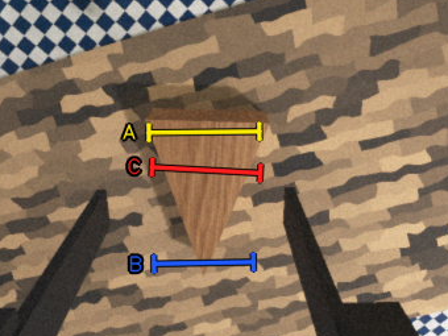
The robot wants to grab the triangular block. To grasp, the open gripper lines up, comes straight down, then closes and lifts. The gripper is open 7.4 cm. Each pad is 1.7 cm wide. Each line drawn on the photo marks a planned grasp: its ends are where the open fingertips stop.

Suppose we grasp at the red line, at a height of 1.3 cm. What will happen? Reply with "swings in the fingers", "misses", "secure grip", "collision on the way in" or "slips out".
secure grip
